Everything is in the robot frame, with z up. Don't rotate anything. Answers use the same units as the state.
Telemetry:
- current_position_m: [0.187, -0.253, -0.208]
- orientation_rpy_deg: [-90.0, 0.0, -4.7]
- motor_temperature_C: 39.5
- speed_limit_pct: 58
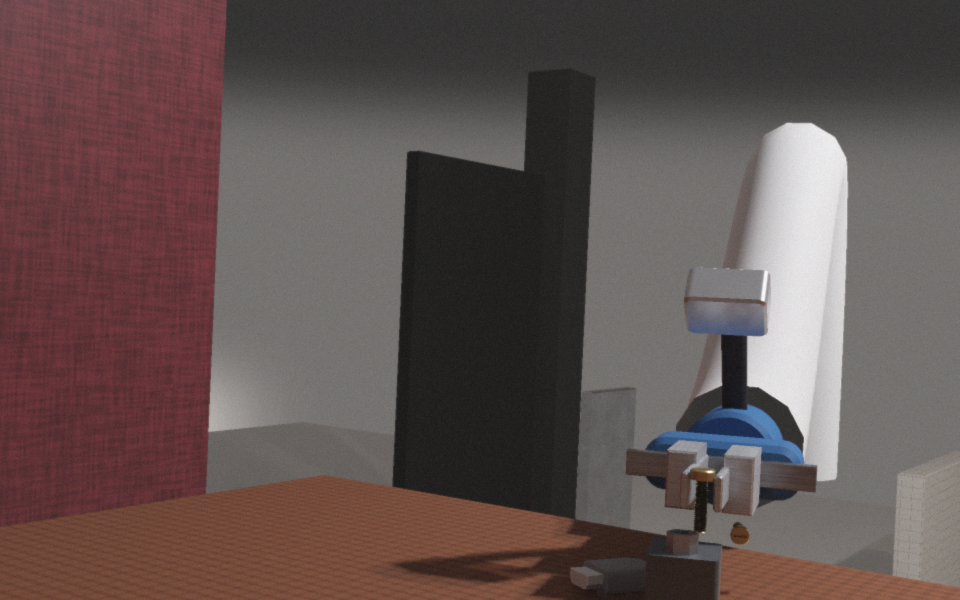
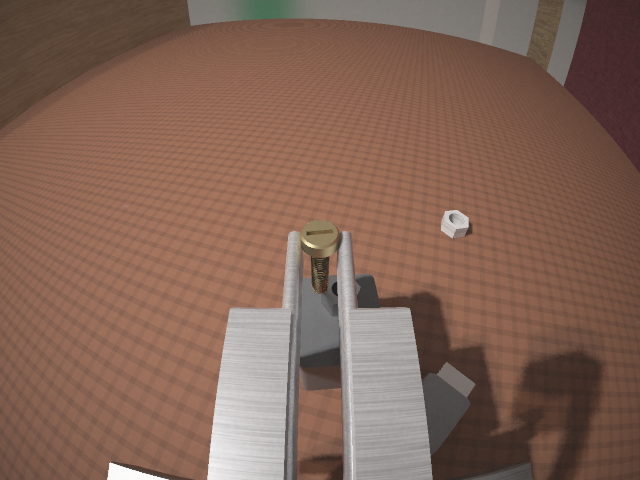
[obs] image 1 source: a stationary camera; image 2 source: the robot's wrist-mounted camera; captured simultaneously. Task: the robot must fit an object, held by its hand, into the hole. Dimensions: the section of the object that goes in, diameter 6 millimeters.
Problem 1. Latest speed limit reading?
58%
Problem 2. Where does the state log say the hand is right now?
[0.187, -0.253, -0.208]
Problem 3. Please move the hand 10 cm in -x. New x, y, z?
[0.087, -0.253, -0.208]
